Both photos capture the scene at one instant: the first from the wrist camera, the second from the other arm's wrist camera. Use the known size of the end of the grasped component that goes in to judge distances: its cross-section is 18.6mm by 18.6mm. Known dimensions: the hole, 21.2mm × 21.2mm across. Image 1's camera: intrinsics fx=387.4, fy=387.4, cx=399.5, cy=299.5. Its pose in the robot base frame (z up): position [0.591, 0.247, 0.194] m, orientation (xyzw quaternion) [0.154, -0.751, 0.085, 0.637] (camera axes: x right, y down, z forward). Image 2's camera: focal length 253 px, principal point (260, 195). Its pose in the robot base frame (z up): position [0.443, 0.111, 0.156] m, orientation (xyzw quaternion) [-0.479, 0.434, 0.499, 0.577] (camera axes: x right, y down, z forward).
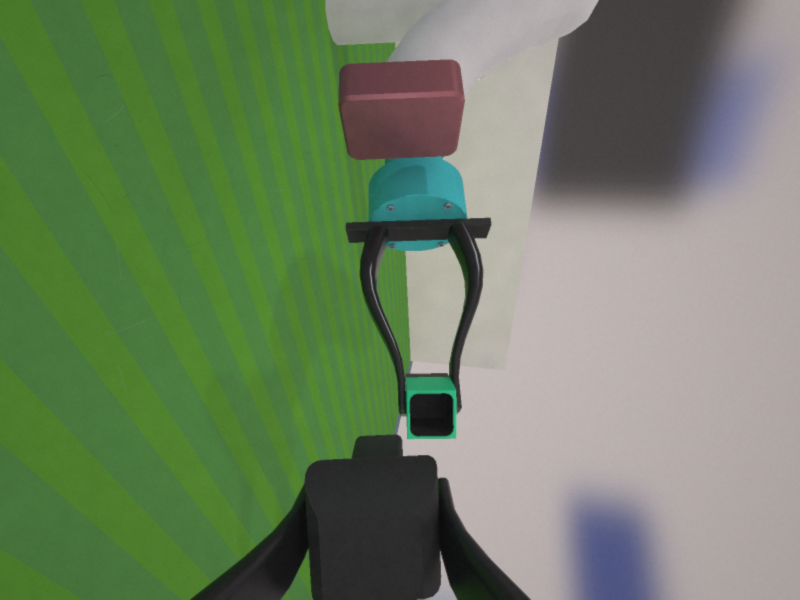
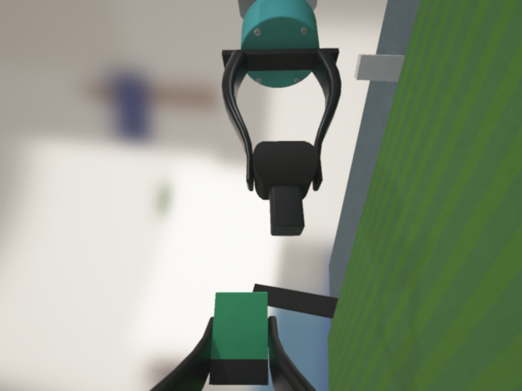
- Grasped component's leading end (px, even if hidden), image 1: (379, 456)
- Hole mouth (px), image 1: (431, 415)
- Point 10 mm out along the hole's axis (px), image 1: (433, 422)
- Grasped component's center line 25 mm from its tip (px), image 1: (376, 492)
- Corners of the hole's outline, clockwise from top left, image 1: (409, 393), (453, 393), (453, 436), (410, 436)
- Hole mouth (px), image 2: (243, 293)
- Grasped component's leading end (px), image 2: (287, 231)
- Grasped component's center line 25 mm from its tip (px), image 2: (284, 192)
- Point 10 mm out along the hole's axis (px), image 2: (244, 272)
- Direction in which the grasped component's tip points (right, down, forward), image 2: [0.02, 0.90, -0.43]
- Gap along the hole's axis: 33.3 mm
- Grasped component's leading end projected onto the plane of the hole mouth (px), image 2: (289, 294)
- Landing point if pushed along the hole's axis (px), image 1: (383, 425)

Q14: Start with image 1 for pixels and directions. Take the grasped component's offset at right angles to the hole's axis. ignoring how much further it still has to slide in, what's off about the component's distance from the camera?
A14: it's too far

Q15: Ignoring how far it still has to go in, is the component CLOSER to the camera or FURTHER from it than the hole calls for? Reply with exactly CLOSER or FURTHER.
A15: FURTHER

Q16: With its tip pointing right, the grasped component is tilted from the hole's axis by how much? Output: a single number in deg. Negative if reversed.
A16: -1

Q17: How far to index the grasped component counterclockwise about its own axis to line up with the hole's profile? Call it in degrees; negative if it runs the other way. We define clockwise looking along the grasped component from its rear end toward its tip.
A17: -2

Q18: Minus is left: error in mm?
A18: -23.7 mm

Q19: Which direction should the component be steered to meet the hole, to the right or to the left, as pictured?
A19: It should be steered to the right.
